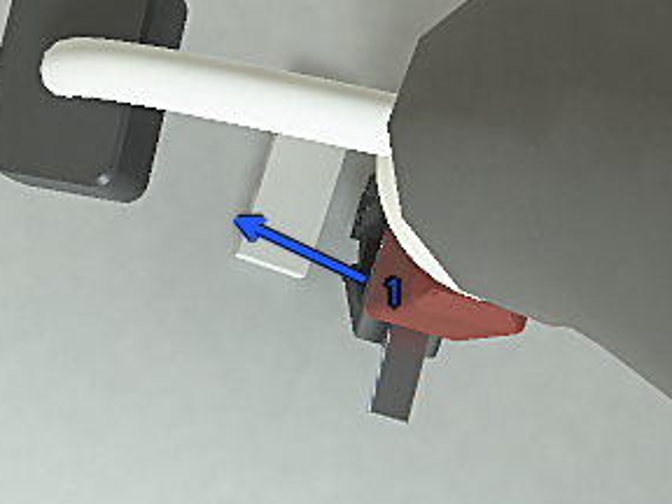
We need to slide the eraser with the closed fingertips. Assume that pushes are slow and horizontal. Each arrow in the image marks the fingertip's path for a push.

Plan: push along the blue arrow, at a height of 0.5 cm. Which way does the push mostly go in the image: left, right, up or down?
left

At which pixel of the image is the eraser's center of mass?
(296, 183)

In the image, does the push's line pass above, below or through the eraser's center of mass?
Below it

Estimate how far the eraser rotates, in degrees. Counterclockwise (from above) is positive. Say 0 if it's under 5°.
-56
